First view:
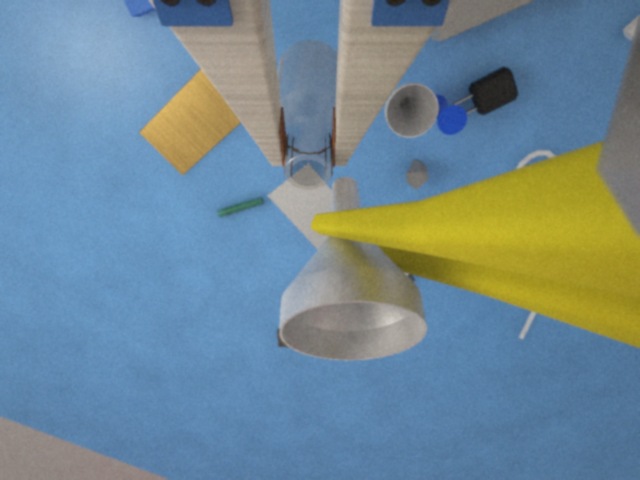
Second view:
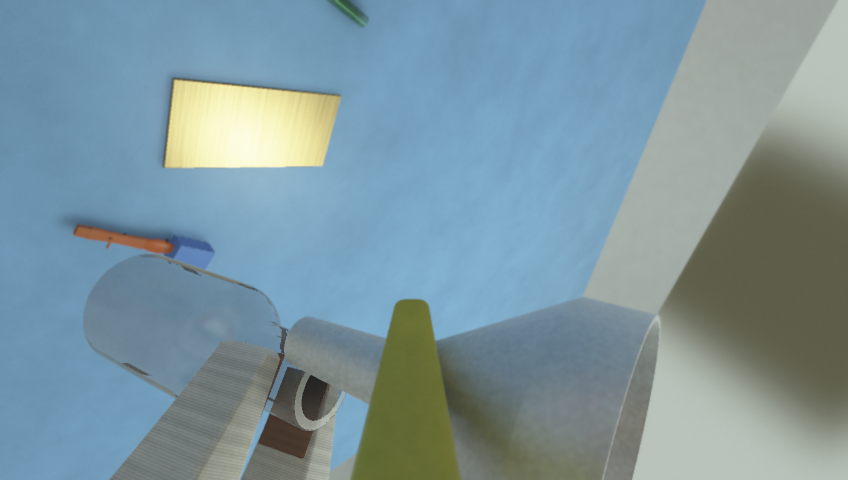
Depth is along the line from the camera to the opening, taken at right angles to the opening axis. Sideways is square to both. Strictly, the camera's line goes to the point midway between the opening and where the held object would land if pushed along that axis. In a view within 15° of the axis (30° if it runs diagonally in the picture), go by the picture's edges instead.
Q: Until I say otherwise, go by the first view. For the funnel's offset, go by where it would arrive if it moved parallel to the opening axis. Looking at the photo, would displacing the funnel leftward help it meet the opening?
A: Yes
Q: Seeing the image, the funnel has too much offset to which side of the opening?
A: The right
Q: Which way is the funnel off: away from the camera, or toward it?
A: away
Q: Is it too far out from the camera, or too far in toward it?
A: Too far out from the camera, 6.8 mm.
